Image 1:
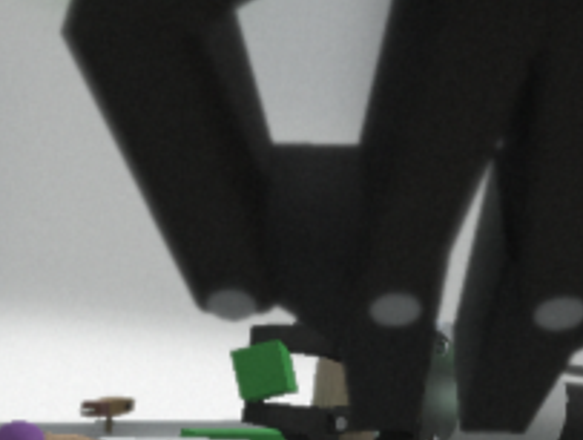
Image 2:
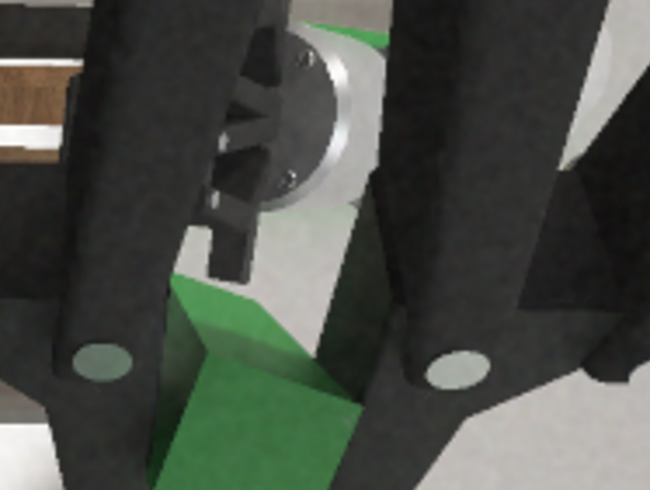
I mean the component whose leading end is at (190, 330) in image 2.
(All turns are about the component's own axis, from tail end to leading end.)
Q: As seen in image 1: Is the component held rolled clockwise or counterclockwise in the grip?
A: counterclockwise

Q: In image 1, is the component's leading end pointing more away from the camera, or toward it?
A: toward

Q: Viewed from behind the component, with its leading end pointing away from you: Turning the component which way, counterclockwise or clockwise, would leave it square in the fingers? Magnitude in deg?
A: 18° counterclockwise
